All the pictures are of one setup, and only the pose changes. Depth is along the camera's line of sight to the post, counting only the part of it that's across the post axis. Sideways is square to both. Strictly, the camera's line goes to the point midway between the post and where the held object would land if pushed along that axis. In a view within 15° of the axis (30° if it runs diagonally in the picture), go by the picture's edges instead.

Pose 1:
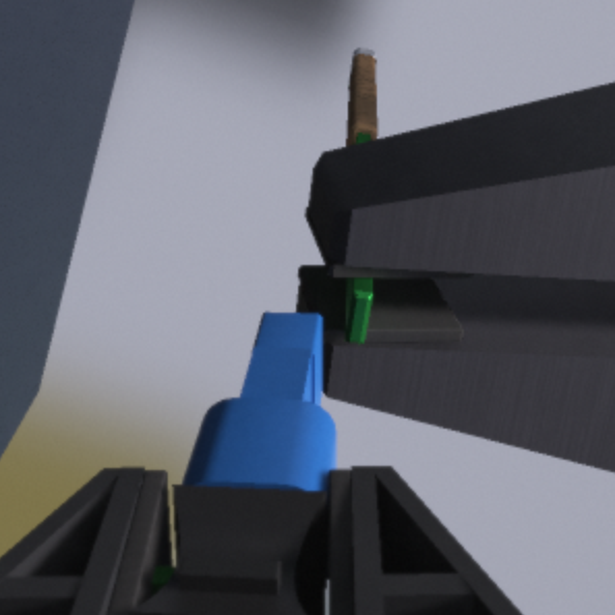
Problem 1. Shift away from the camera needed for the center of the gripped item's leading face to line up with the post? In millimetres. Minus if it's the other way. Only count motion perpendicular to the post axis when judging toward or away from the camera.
-3.4
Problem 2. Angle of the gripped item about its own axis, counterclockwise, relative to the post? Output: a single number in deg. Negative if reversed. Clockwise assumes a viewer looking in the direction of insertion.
8
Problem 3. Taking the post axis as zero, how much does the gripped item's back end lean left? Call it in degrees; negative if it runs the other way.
2
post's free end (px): (358, 319)
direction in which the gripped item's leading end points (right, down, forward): [0.05, -0.32, 0.95]

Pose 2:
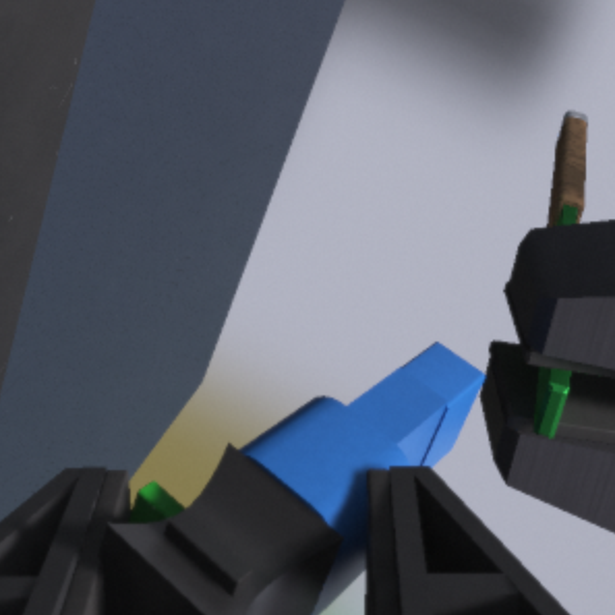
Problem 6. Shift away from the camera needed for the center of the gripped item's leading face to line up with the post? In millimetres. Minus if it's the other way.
0.8
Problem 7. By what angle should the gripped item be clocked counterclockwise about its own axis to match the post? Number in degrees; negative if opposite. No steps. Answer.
8
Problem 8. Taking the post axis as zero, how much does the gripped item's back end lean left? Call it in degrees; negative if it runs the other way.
21
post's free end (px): (550, 413)
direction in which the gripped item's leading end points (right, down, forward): [0.56, -0.19, 0.81]

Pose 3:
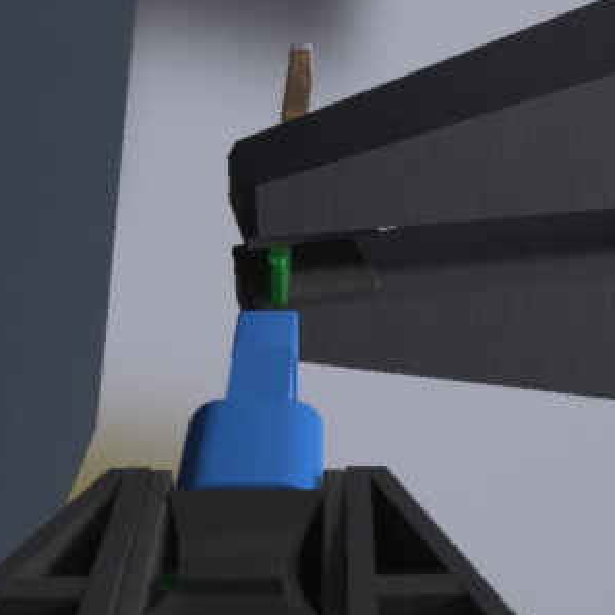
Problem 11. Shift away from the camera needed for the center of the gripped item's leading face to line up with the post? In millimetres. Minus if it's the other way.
0.0
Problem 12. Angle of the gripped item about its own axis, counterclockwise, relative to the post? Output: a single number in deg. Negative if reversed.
0
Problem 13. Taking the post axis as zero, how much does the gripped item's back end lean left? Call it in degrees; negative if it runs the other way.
0
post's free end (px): (276, 283)
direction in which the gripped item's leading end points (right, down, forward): [-0.02, -0.32, 0.95]

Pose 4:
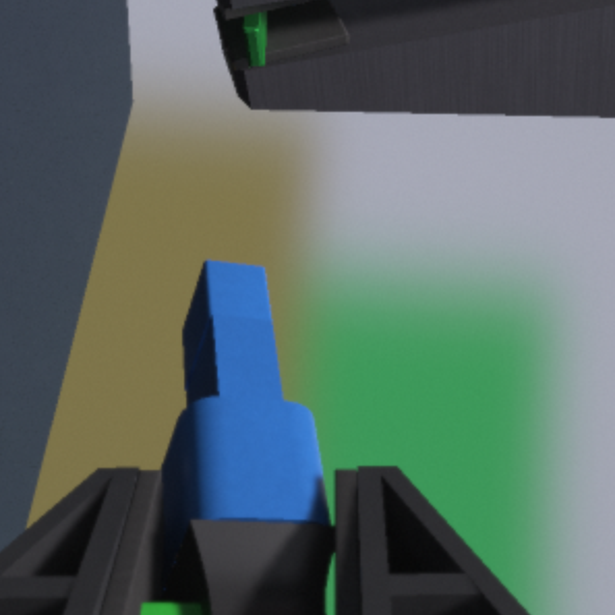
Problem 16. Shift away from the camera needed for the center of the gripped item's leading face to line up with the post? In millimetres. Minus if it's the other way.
-2.7
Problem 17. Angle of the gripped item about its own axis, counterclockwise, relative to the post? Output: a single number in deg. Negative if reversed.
-22
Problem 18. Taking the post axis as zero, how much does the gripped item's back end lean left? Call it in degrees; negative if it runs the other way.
-7
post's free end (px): (253, 49)
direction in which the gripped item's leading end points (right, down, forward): [-0.17, -0.58, 0.80]

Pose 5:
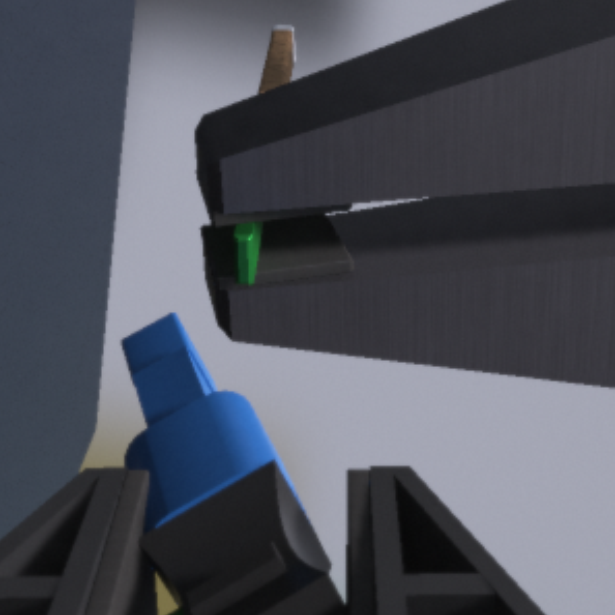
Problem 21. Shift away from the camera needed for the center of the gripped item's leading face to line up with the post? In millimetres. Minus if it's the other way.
-7.3
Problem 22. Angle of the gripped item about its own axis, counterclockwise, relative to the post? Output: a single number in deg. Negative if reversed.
22
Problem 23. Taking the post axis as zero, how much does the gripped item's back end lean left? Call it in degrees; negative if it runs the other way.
-18
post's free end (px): (243, 261)
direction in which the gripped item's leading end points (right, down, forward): [-0.35, -0.30, 0.89]

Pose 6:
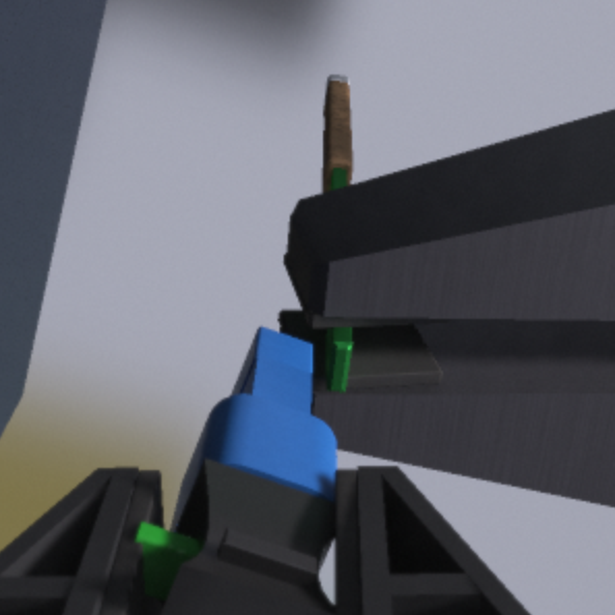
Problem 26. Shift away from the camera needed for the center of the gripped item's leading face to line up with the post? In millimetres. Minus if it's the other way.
0.3
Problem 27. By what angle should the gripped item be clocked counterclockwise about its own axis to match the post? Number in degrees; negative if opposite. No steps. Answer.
14
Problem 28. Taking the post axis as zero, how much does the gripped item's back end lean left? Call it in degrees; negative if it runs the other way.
0
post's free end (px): (339, 369)
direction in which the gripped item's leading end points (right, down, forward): [-0.02, -0.22, 0.97]

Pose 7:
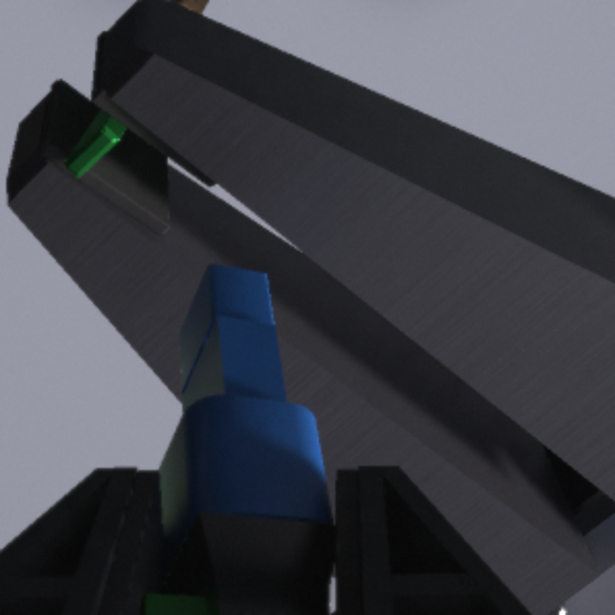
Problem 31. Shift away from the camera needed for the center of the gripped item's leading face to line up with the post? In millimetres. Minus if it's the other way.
-8.7
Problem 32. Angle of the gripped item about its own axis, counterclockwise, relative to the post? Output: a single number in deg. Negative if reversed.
26
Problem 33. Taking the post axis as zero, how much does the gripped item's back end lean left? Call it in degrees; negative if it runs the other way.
-14
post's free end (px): (90, 153)
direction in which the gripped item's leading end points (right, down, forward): [-0.17, -0.56, 0.81]

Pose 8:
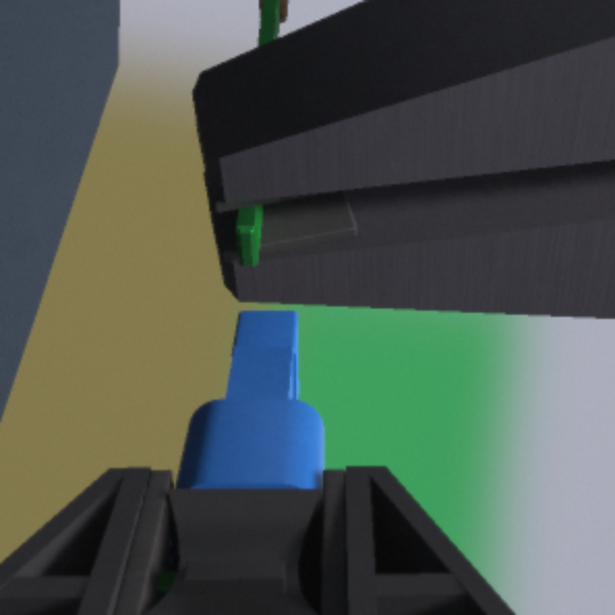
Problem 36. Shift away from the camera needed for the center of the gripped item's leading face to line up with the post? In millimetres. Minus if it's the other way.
-2.3
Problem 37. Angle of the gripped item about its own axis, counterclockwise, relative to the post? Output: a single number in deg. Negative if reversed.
0
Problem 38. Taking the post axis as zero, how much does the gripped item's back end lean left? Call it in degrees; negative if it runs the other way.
2
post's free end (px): (246, 249)
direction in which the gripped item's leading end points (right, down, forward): [-0.02, -0.32, 0.95]
